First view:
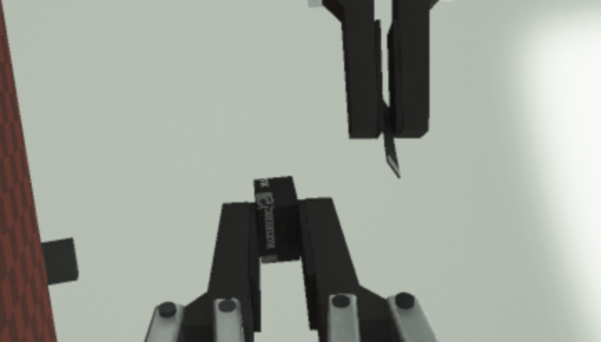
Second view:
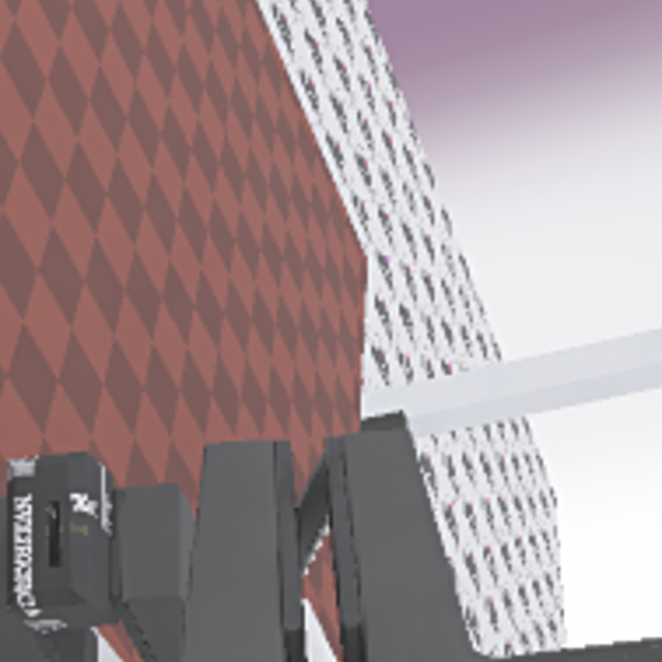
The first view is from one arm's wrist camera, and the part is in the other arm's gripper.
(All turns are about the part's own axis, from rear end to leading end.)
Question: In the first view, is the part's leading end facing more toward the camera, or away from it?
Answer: toward

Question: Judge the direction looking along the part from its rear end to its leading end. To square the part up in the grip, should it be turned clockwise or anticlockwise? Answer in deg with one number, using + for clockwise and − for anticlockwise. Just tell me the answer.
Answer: -31
